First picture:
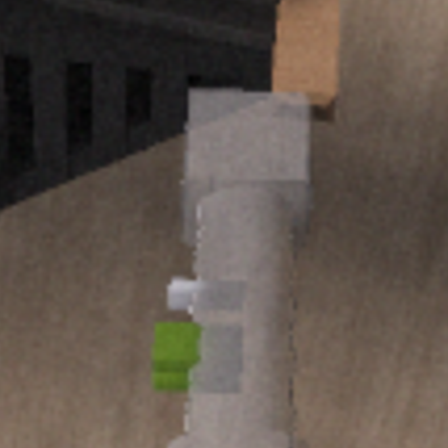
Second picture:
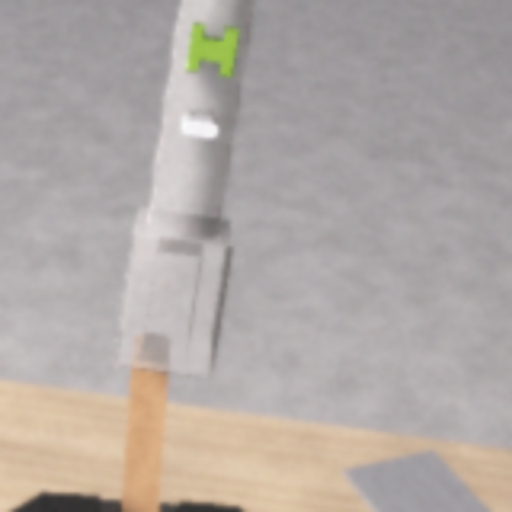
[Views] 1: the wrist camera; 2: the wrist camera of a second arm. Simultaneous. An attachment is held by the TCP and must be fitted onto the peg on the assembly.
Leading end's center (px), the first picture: (249, 123)
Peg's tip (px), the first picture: (302, 111)
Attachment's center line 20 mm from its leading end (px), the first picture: (243, 310)
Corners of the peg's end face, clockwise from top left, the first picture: (279, 103), (326, 106), (325, 120), (278, 117)
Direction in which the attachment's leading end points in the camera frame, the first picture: [-0.03, -0.63, 0.78]
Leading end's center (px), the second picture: (164, 354)
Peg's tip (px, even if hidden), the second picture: (152, 341)
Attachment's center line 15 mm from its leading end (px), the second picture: (192, 167)
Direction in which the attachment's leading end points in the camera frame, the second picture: [-0.15, 0.98, 0.14]
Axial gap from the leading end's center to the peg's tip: 0.6 mm
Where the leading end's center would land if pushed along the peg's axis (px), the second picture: (163, 361)
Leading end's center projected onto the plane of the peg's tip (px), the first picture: (249, 118)

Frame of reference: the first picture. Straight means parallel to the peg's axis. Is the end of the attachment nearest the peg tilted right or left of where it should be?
left

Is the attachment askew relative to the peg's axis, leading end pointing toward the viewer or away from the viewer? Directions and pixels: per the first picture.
Toward

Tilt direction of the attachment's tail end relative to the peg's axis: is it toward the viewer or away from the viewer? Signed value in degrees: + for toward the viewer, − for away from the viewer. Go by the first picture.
-4

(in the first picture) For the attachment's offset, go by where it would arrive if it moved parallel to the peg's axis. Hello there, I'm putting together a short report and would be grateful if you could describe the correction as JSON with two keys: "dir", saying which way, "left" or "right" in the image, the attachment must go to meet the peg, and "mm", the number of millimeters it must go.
{"dir": "right", "mm": 4.3}

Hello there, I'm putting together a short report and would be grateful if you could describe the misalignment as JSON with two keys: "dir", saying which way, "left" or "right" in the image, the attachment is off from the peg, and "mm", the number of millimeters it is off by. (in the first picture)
{"dir": "left", "mm": 4.3}

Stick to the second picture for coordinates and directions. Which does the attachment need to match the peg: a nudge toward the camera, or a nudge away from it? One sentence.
It needs a nudge away from the camera.

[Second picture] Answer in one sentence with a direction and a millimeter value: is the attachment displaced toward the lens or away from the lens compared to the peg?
It is displaced 4.3 mm toward the lens.

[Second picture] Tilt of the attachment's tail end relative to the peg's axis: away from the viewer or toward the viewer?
Away
